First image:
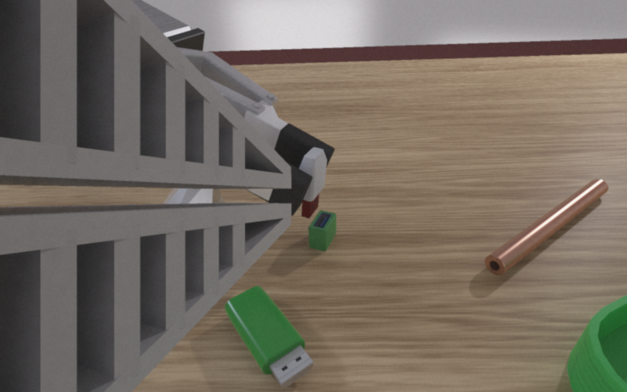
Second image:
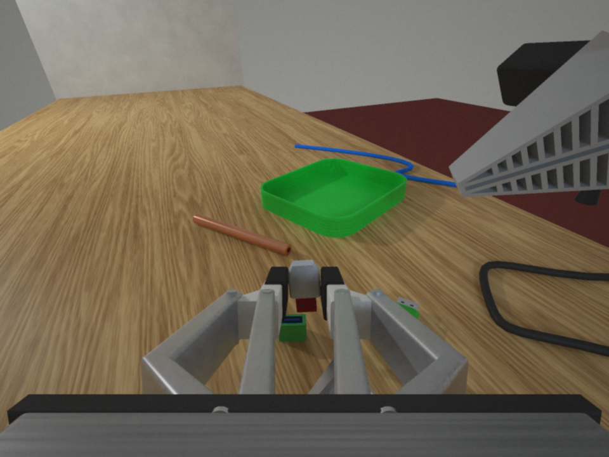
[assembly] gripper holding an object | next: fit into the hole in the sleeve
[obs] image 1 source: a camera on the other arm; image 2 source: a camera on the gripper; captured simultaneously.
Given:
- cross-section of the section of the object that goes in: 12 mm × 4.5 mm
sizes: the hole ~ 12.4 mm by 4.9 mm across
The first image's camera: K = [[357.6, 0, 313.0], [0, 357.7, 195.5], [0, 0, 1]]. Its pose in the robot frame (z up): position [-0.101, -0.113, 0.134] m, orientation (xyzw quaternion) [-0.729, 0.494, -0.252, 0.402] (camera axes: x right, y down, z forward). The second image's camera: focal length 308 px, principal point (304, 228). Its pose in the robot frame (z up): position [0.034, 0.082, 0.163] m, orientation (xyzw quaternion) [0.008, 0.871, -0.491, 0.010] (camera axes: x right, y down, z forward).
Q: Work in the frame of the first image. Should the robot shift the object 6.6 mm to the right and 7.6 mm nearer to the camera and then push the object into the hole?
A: No. That move goes the wrong way. Swing the object's back end 5 deg to the left, pivoting on its leading end. Shift the object 6.6 mm to the right and 7.6 mm further from the camera. Then guide it straight in.
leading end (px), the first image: (309, 211)
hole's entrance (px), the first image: (322, 220)
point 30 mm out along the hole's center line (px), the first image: (321, 172)
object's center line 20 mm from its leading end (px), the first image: (312, 178)
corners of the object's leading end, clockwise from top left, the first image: (310, 204), (318, 207), (309, 219), (301, 216)
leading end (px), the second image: (306, 309)
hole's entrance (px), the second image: (292, 319)
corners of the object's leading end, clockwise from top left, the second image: (297, 307), (316, 306), (317, 311), (296, 312)
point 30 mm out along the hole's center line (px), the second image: (289, 283)
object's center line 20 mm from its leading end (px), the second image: (304, 282)
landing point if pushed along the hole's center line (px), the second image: (307, 323)
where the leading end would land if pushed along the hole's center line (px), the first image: (310, 229)
